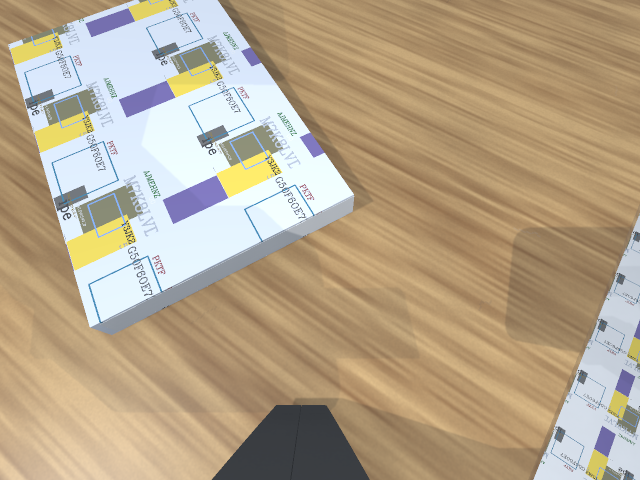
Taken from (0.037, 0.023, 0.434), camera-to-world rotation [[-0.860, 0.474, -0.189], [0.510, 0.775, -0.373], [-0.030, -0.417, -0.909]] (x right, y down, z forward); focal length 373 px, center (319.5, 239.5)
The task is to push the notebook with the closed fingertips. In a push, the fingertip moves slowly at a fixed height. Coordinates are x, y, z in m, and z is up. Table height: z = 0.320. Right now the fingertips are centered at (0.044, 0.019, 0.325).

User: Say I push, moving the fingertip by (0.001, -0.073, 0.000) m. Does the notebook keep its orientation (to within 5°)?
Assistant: Yes.
